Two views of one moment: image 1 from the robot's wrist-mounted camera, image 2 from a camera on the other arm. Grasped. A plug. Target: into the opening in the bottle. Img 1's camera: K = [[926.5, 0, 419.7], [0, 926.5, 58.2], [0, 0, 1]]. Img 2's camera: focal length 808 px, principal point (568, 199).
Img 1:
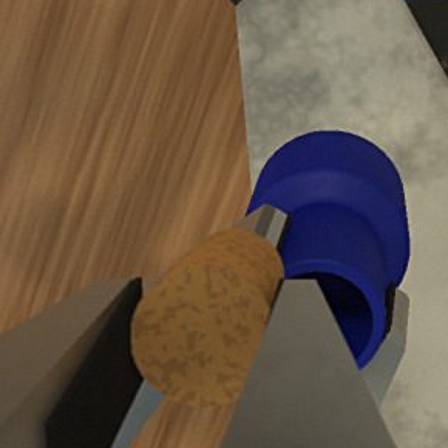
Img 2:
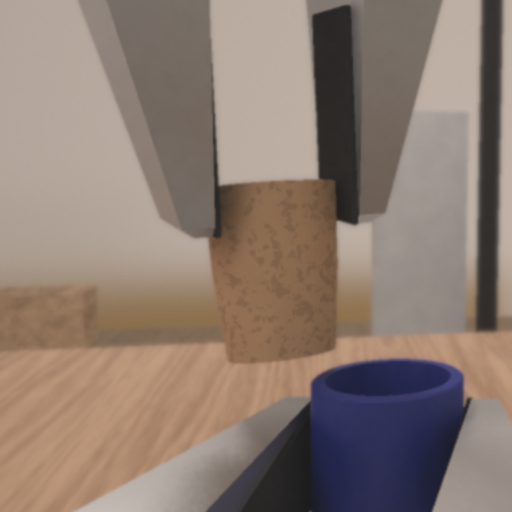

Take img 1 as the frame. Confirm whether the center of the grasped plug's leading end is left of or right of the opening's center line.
left
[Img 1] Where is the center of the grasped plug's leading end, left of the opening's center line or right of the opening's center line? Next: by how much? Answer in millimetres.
left, 17.1 mm
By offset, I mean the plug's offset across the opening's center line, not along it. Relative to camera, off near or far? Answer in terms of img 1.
Near
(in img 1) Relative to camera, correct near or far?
Far
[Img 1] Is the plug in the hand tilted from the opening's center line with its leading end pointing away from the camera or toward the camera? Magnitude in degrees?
away, 6.7°
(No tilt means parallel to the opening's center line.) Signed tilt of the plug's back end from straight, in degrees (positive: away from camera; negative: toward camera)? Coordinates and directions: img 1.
-6.7°
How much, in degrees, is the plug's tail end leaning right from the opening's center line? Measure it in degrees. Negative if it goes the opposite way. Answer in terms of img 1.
-2.9
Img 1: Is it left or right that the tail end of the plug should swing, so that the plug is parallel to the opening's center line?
right
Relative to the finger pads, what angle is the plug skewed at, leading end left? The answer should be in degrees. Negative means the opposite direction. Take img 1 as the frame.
0.9
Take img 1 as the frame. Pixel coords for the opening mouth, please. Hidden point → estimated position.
(317, 323)
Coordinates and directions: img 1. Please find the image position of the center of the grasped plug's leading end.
(235, 276)
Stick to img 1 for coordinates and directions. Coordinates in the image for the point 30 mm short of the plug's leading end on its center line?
(203, 336)
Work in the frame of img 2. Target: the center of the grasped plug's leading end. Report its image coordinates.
(282, 353)
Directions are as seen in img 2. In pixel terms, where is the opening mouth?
(388, 377)
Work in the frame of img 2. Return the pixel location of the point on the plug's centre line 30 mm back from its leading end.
(270, 187)
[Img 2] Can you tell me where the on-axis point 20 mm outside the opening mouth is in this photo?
(388, 266)
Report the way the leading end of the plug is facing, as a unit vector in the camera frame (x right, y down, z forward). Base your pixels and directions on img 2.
[0.08, 1.00, -0.02]
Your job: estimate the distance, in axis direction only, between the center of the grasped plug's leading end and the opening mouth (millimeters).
3.8 mm
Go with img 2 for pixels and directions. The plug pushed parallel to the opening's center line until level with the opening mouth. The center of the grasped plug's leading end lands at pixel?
(283, 374)
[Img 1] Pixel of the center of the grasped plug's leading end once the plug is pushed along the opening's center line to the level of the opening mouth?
(238, 267)
